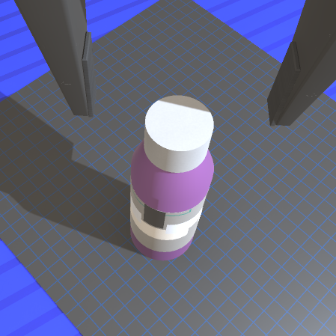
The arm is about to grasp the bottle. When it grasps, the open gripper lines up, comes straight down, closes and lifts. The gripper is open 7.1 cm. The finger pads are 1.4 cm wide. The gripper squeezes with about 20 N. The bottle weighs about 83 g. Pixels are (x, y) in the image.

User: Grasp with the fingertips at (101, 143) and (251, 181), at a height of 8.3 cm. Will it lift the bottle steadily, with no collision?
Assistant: Yes
